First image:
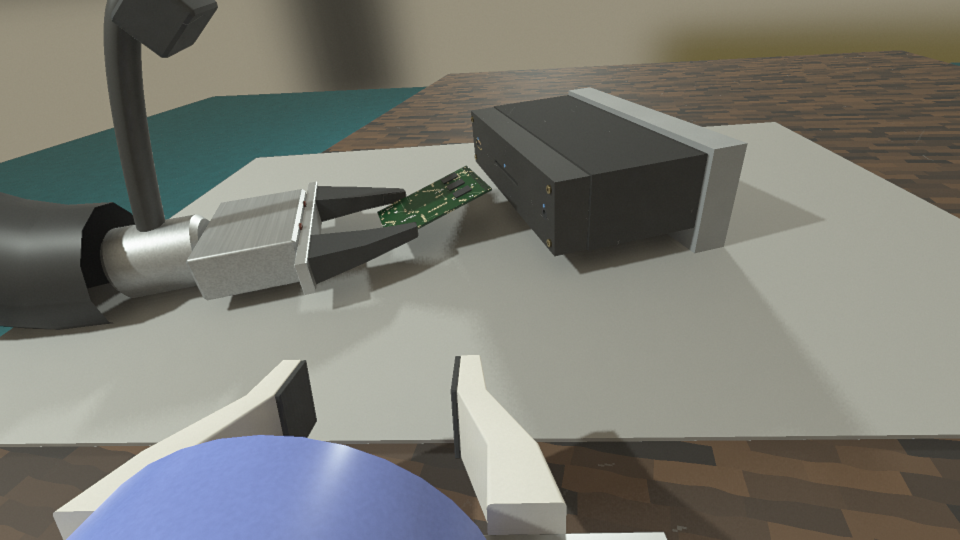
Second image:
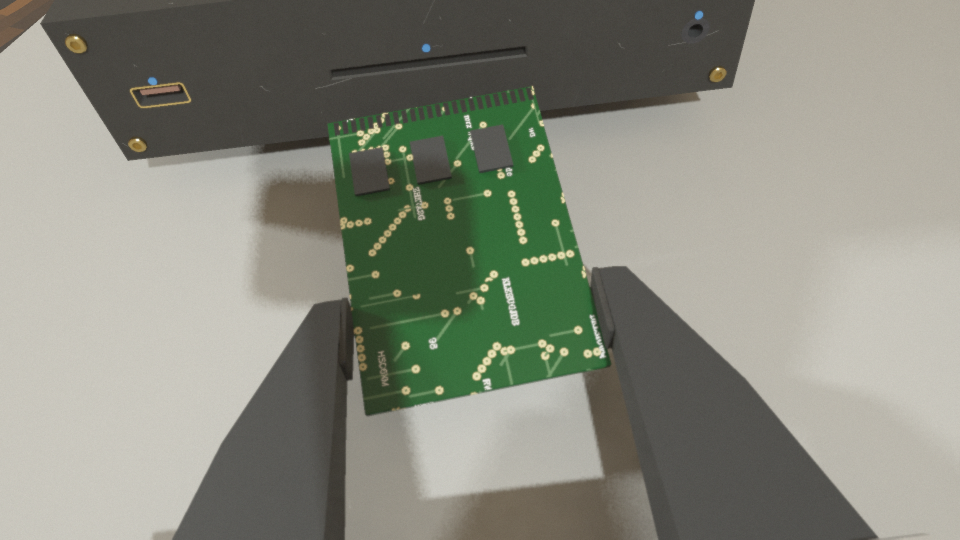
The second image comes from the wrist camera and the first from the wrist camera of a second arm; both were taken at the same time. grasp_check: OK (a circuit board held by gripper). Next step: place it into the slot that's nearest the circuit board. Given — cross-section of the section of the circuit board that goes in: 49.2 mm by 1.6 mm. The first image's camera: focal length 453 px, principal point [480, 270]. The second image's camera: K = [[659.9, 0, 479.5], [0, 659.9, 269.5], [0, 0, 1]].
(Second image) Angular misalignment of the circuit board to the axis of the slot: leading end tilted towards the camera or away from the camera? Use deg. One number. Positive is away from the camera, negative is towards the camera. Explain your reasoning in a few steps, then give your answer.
If it were straight, the circuit board would be seen about 36° from end-on
It's seen about 53° from end-on
Its back end leans 53 - 36 = 17° away from the camera, so its leading end points towards the camera
Answer: -17
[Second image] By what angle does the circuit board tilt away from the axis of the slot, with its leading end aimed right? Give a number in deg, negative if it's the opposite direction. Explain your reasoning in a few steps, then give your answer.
Leading end at [431, 106]
50 mm back along its center line: [471, 300]
If it were straight, that would be at [444, 267]
The difference has a component of 25.3 px right
At about 5.05 px/mm, that's 25.3 / 5.05 = 5.0 mm
Its back end leans asin(5.0 / 50) = 6° that way, so its leading end points left
Answer: -6
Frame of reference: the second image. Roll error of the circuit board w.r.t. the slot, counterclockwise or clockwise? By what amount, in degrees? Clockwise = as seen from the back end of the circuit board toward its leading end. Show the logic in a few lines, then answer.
Across its leading end, its midline runs from [330, 124] to [530, 88]
Matched to the slot, that would run from [330, 124] to [530, 88]
So it's rolled about 0°
Answer: 0 degrees
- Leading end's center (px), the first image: [478, 176]
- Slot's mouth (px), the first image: [505, 172]
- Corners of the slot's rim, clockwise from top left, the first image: [494, 159], [517, 183], [517, 186], [494, 162]
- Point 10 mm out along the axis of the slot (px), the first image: [490, 174]
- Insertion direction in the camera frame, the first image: [0.96, -0.21, 0.17]
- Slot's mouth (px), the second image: [428, 63]
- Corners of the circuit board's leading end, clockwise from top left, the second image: [329, 122], [530, 85], [530, 90], [331, 126]
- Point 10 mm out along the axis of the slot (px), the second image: [430, 86]
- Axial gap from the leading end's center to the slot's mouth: 18.0 mm
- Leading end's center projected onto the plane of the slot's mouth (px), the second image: [427, 63]
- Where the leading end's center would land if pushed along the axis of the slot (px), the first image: [505, 172]
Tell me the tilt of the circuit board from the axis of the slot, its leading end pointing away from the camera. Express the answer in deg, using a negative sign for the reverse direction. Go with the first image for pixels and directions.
-1
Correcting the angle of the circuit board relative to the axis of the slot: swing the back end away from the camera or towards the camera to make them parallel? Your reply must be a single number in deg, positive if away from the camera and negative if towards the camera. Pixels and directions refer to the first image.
-1
